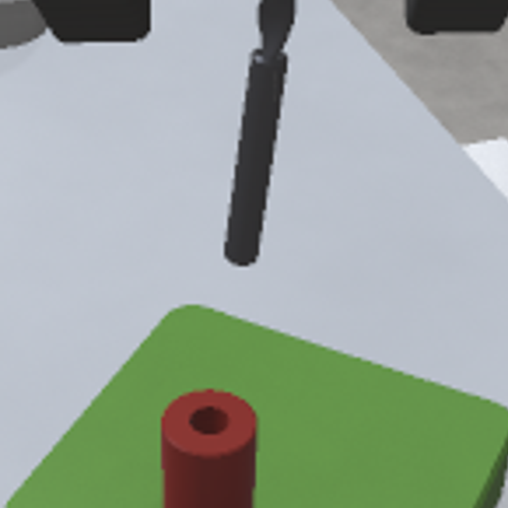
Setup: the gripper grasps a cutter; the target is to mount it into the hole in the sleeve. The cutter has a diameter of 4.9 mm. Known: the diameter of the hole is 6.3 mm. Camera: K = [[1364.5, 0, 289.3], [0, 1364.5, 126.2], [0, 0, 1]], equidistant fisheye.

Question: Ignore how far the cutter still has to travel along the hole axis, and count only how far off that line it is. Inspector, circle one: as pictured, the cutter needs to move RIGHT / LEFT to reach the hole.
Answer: Left
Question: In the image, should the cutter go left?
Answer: Yes
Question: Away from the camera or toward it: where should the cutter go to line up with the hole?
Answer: Away from it
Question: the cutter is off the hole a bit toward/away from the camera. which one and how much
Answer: toward, 2.5 mm
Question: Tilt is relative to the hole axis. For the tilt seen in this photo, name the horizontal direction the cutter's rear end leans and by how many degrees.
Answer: Right, 5°
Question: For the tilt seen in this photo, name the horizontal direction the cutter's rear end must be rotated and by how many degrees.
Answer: Left, 5°
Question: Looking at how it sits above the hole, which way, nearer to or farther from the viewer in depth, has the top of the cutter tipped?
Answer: Away from the viewer
